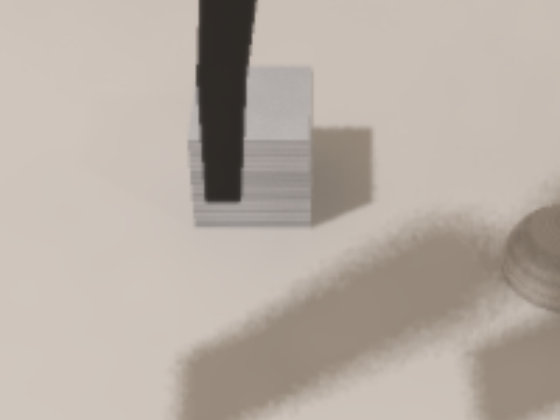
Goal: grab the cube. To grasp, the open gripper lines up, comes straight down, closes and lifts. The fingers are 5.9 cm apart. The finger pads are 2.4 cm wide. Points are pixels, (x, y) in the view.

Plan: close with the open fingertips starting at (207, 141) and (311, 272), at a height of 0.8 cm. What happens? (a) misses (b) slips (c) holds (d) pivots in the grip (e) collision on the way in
e
